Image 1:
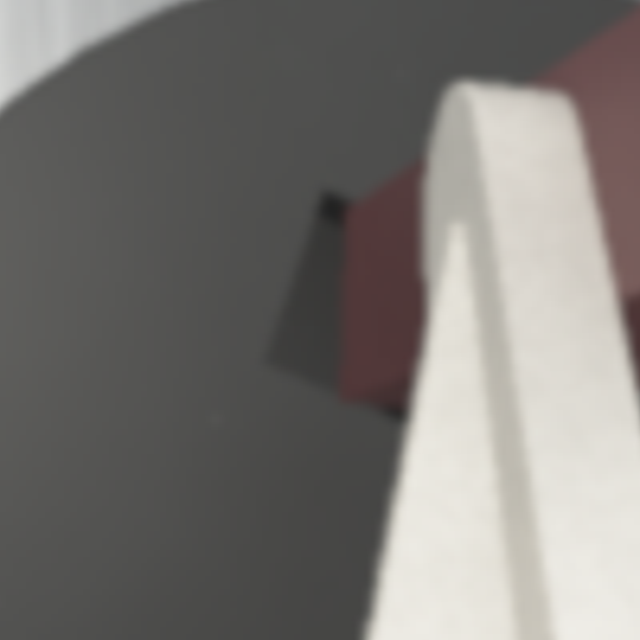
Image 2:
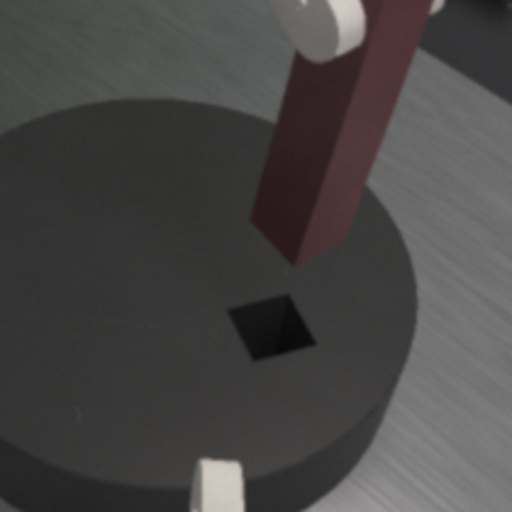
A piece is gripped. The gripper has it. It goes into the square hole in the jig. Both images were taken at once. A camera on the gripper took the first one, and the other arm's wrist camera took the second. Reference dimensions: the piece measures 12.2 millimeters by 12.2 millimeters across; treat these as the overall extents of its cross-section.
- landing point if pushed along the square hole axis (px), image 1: (357, 314)
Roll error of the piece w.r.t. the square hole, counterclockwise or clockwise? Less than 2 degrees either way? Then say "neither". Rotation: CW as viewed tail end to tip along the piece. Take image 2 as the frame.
counterclockwise
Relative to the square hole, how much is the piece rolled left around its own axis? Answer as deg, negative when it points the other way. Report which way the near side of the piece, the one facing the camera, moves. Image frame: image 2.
-16.6
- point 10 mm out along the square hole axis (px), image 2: (278, 293)
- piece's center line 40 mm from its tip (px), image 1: (608, 237)
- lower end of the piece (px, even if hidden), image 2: (296, 231)
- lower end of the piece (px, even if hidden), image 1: (432, 314)
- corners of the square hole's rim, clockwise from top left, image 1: (324, 189), (492, 259), (433, 435), (263, 363)
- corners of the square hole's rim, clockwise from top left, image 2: (225, 309), (288, 293), (317, 344), (253, 362)
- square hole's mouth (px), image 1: (378, 310)
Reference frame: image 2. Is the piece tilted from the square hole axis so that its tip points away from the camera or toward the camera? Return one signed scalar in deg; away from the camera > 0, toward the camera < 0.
3.9
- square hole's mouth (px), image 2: (271, 327)
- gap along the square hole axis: 25.7 mm
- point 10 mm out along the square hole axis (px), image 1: (406, 311)
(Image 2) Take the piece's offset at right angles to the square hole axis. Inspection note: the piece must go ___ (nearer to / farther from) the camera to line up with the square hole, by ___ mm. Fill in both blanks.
Nearer to, 1.5 mm
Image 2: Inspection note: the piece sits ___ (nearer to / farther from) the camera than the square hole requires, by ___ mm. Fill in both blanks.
Farther from, 1.5 mm
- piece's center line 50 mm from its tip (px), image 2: (367, 12)
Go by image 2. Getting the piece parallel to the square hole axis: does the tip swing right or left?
right
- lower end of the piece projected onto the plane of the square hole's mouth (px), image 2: (276, 322)
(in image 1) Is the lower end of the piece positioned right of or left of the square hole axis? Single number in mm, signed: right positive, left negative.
-1.6
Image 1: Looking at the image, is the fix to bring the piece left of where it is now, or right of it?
The fix is to bring it right.
